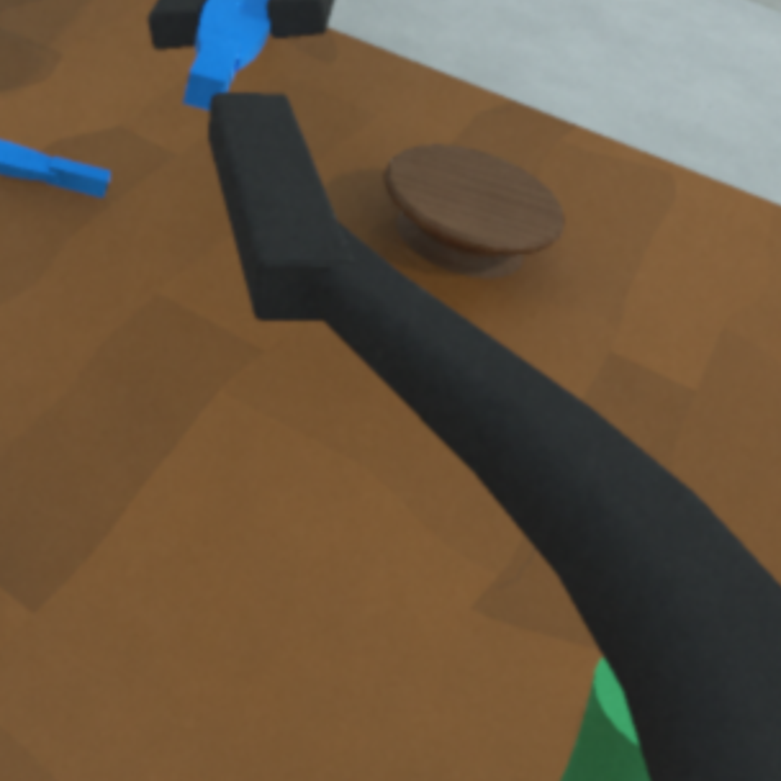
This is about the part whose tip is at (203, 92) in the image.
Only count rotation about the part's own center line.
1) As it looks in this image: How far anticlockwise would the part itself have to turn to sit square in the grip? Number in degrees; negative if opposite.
22
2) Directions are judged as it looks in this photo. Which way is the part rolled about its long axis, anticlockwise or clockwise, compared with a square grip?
clockwise
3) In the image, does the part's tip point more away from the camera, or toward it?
toward
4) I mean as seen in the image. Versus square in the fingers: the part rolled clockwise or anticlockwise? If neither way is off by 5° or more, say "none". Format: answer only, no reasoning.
clockwise
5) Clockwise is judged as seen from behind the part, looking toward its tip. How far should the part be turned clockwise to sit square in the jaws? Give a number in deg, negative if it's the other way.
22
